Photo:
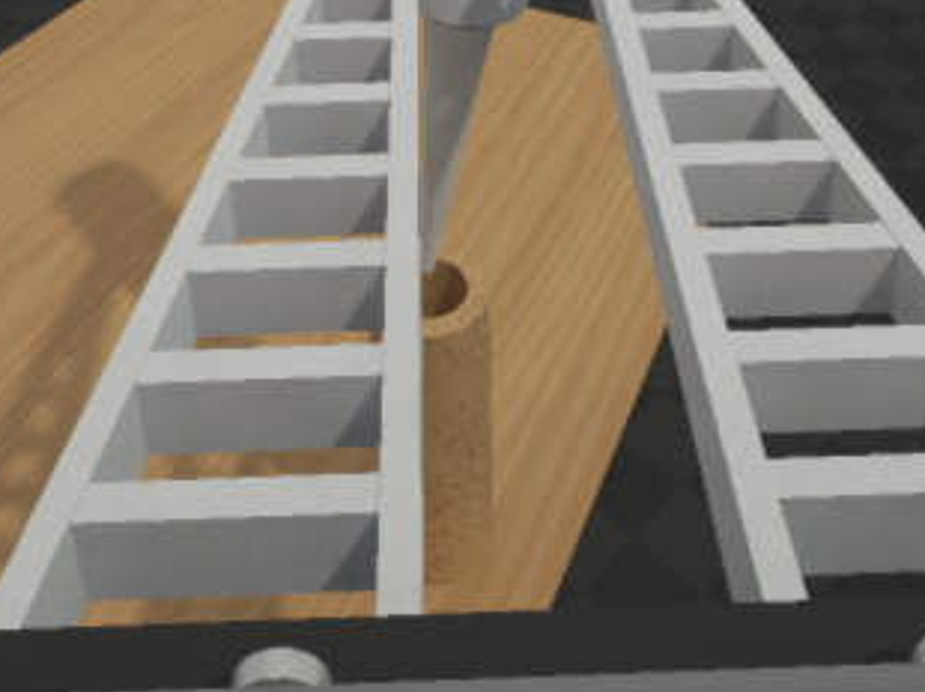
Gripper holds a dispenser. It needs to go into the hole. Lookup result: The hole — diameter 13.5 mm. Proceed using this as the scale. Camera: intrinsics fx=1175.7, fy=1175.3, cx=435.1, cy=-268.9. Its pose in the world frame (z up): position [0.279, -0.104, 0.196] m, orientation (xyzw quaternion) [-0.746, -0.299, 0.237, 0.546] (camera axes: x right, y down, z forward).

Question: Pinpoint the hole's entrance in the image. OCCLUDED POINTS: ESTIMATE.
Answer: [428, 287]
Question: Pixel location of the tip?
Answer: [426, 267]
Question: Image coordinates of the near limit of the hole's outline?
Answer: [429, 318]
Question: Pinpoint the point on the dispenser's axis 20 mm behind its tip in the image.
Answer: [439, 168]
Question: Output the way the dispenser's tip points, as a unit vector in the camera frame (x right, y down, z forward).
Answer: [-0.11, 0.95, 0.28]
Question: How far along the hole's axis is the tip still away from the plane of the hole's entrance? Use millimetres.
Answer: 2.2 mm
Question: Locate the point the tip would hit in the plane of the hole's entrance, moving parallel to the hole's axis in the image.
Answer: [427, 278]
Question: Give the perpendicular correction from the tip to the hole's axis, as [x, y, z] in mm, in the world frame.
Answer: [1.7, -1.3, 0.0]
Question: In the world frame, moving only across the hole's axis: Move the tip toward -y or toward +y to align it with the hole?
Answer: -y
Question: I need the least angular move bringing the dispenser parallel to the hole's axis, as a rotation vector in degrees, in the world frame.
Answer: [6, -5, 0]
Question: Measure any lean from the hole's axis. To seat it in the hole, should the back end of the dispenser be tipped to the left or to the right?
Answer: left
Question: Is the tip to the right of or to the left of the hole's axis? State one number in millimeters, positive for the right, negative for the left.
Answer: -0.2
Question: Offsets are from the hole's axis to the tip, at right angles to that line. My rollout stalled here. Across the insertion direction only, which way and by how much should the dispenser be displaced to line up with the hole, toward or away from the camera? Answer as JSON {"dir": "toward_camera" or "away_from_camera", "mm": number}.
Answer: {"dir": "toward_camera", "mm": 2.1}
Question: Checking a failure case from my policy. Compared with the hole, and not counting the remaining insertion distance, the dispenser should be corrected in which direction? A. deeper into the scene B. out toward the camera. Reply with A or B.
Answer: B
